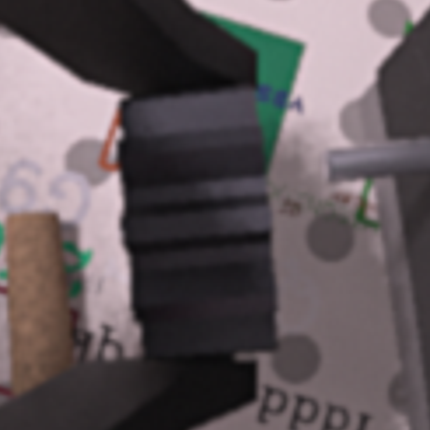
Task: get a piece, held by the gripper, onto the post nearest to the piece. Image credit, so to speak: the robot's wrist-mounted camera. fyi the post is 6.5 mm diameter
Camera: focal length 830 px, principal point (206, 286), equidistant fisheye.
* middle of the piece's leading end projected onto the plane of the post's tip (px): (347, 207)
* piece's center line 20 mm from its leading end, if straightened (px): (143, 234)
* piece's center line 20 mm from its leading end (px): (143, 229)
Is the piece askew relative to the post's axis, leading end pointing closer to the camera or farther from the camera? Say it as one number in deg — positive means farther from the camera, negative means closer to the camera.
-6
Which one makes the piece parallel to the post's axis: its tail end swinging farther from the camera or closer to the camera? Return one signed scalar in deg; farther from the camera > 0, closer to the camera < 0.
-6
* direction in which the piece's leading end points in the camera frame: [1.00, -0.09, -0.02]
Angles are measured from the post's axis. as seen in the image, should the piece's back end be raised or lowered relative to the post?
it should be lowered.
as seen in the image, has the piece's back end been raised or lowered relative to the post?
it's been raised.
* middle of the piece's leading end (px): (264, 218)
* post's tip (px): (324, 166)
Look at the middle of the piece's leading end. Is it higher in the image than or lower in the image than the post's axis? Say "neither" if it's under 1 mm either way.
lower
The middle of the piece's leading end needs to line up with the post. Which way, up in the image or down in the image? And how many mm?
up, 7.6 mm
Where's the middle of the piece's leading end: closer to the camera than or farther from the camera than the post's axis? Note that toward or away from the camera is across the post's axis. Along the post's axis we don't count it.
closer
